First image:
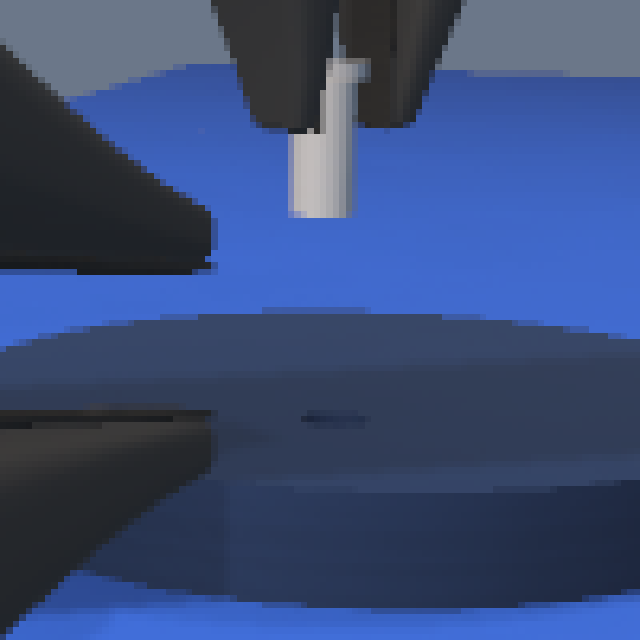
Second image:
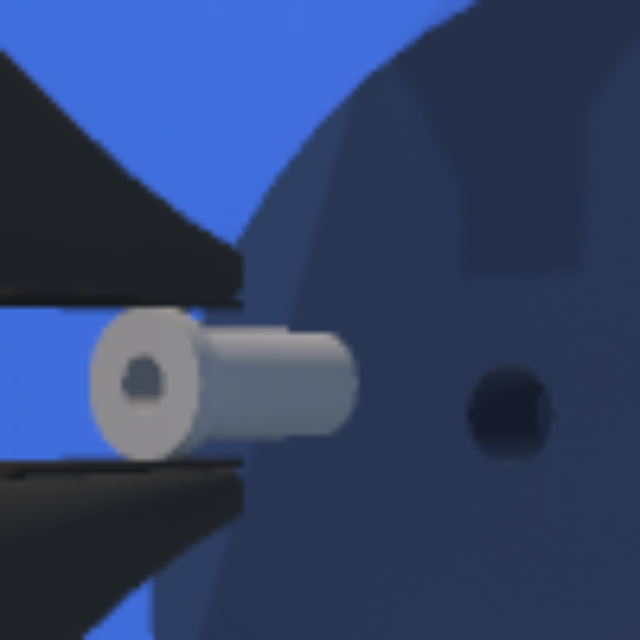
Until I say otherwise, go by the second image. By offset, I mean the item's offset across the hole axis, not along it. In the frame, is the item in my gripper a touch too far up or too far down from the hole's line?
up

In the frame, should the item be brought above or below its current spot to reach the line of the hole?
Below

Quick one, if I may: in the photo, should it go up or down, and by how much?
Down, 2.7 mm
